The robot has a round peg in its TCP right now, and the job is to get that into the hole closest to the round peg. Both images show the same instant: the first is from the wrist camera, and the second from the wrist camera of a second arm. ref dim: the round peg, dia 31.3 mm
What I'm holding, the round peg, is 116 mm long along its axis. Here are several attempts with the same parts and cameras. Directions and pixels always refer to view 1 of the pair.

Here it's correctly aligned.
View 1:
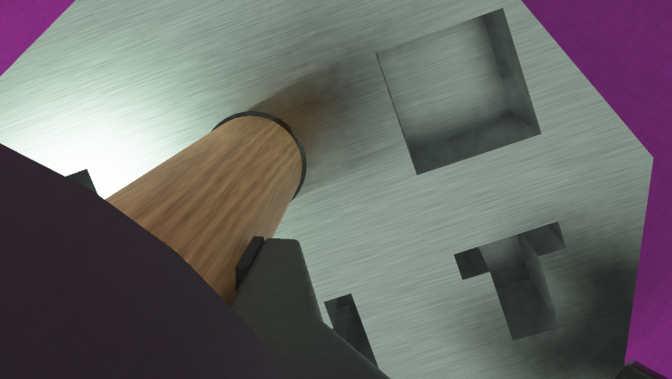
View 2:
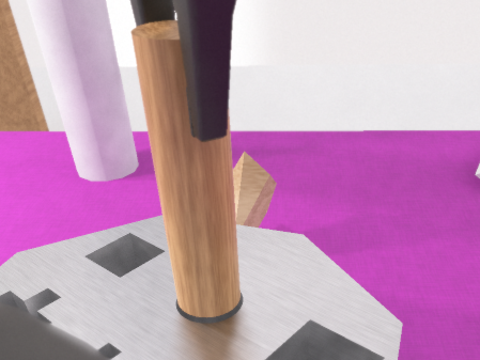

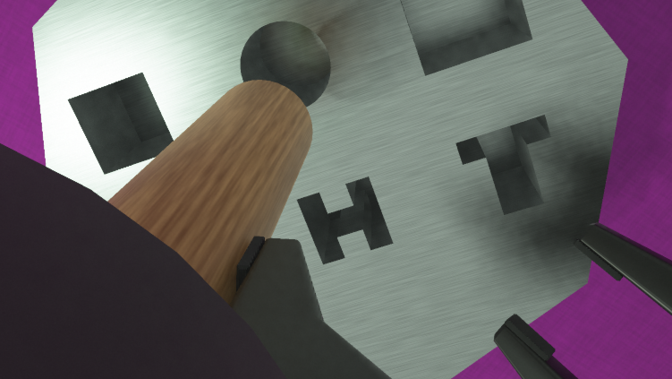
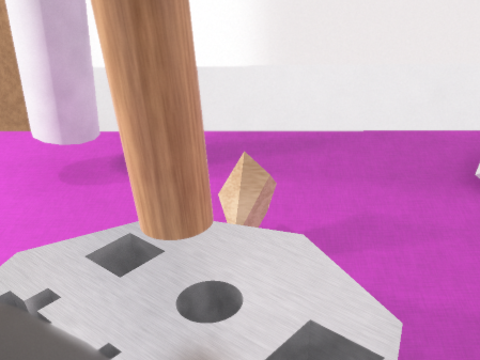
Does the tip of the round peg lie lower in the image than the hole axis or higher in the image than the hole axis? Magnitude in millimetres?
lower, 10.2 mm
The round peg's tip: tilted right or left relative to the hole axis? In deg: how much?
right, 2°
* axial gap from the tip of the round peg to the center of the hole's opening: 47.6 mm

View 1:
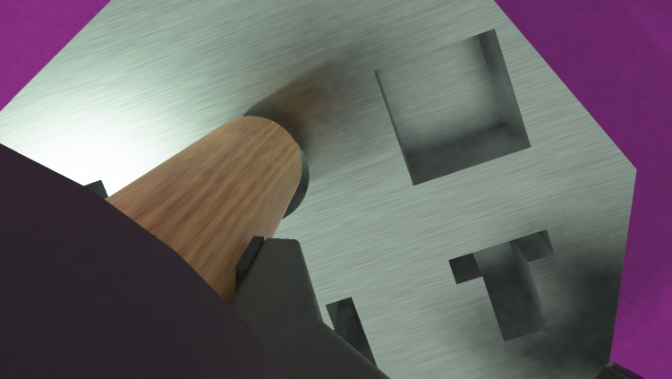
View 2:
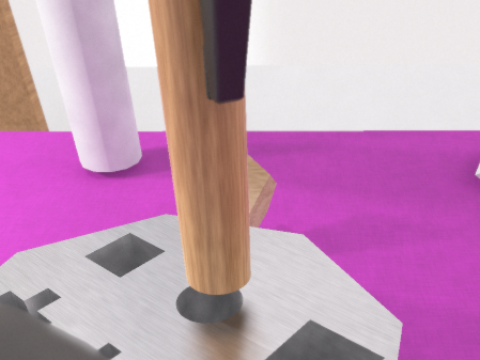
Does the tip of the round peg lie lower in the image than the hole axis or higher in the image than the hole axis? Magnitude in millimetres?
higher, 6.2 mm
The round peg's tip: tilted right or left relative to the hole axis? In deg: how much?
0°
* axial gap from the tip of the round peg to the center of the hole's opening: 14.0 mm
